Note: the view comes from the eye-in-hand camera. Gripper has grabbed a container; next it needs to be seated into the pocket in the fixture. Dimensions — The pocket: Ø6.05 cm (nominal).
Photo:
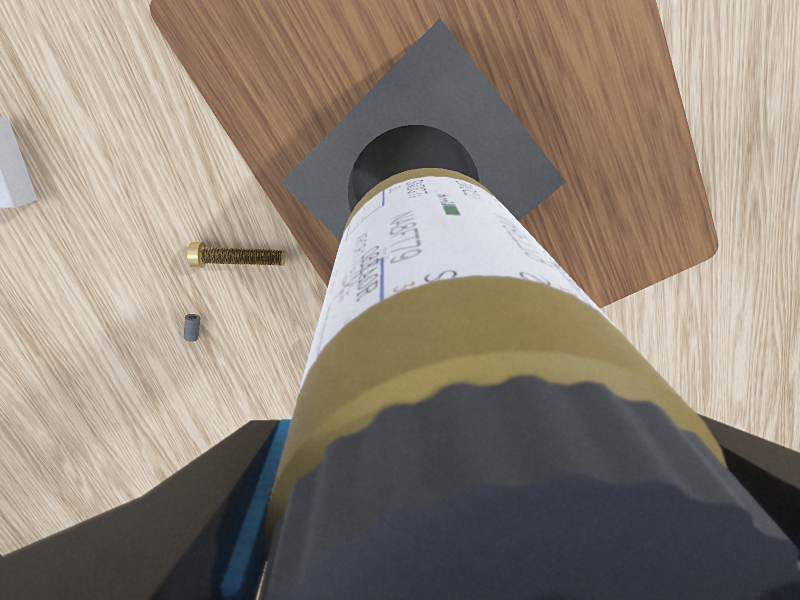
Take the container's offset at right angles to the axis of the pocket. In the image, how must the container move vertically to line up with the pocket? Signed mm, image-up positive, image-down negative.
+1.3 mm
